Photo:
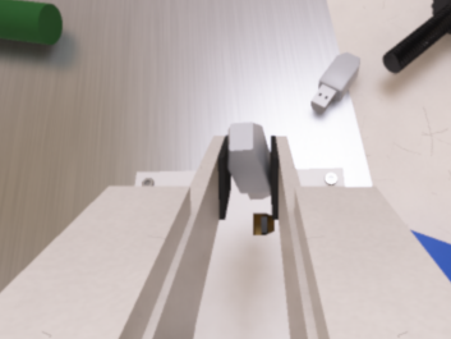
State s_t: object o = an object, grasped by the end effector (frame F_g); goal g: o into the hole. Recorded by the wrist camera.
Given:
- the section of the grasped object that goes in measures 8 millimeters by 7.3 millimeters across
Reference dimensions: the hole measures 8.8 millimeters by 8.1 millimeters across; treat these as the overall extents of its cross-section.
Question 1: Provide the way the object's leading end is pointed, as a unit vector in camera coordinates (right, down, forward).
[0.14, 0.45, 0.88]
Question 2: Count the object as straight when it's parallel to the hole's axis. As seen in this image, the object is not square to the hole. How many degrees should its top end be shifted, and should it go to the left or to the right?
5.1 degrees, to the right
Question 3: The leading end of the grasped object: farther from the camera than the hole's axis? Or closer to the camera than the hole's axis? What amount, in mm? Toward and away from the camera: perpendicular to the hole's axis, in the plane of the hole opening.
Farther, 4 mm
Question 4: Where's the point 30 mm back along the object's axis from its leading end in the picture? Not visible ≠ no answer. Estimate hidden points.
[245, 147]
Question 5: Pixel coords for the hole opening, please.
[263, 223]
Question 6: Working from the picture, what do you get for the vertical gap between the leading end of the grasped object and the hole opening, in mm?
23 mm
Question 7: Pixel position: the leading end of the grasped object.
[261, 188]
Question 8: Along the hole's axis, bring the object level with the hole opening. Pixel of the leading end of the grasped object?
[264, 212]
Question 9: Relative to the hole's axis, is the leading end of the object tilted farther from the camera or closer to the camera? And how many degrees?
Farther, 0.2°
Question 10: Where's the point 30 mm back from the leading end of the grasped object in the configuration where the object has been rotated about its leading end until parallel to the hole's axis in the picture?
[255, 145]
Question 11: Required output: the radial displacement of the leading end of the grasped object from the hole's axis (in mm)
4 mm
